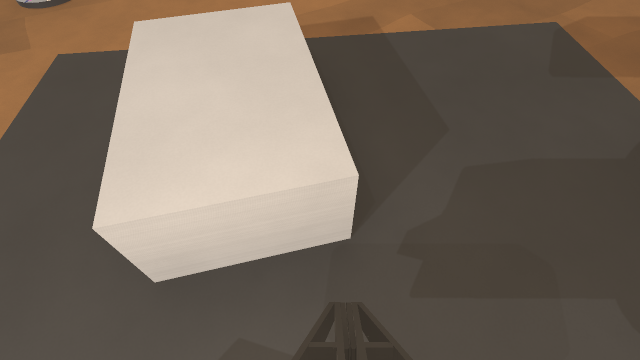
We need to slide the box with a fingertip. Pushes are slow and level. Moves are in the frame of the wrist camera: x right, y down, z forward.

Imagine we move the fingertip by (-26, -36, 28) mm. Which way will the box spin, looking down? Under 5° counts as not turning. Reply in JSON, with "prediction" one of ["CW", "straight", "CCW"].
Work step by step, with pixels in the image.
The push goes from (345, 310) to (275, 192).
In the image, it goes mostly up.
The center of mass is at (232, 120). Projected to the push's height, it's at (231, 115).
The push's line passes through the center of mass.
Pushing up, through the center of mass, slides it with almost no turn.
Answer: {"prediction": "straight"}
